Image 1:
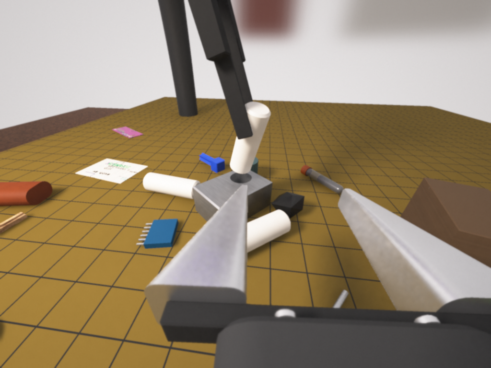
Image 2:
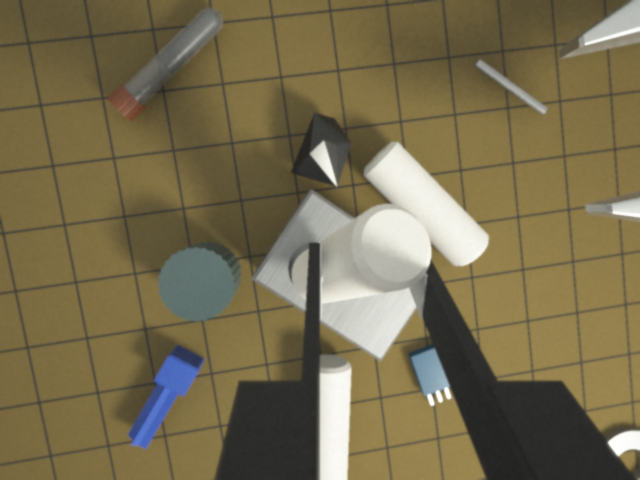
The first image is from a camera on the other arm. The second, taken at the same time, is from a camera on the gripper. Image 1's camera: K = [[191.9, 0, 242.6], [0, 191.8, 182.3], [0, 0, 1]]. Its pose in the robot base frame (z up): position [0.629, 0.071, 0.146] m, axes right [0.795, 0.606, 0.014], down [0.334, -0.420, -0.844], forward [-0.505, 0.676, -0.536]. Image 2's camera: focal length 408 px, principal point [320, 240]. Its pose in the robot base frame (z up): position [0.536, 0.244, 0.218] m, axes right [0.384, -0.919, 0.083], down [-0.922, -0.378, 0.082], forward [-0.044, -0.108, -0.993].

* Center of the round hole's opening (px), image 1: [240, 177]
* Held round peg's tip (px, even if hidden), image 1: [240, 167]
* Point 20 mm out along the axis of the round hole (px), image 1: [241, 161]
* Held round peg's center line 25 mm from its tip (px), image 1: [245, 149]
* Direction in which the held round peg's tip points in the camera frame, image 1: [-0.22, 0.64, 0.74]
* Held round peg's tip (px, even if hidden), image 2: [317, 275]
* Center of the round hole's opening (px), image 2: [315, 268]
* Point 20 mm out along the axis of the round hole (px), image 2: [318, 276]
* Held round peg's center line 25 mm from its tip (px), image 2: [337, 268]
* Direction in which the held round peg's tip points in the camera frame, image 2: [-0.30, 0.20, 0.94]
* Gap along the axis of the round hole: 13.1 mm
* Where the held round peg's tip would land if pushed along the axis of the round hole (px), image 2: [315, 271]
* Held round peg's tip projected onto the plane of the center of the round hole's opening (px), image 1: [240, 177]

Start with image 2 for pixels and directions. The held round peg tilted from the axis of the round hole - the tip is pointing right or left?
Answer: Left

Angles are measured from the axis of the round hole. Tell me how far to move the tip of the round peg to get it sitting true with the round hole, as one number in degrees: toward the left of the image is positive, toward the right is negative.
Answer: -13°

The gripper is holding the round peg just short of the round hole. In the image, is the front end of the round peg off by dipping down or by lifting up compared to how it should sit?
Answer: down

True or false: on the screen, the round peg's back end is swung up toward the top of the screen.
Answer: True

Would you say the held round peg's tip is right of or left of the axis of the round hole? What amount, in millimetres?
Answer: 0.0 mm
